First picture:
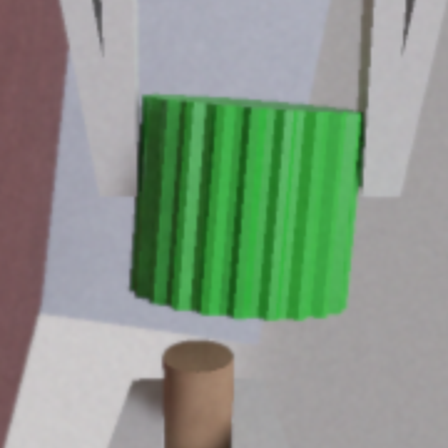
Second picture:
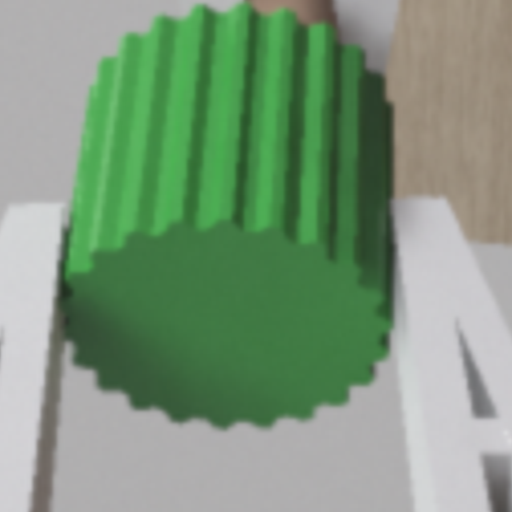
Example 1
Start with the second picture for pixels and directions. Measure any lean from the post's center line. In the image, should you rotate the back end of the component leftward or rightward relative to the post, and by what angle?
Rightward, 5°
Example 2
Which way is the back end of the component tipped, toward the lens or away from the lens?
Away from the lens
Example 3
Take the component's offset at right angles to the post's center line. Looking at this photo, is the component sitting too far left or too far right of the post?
It's sitting too far left.
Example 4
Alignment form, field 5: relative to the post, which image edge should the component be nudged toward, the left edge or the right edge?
Right edge
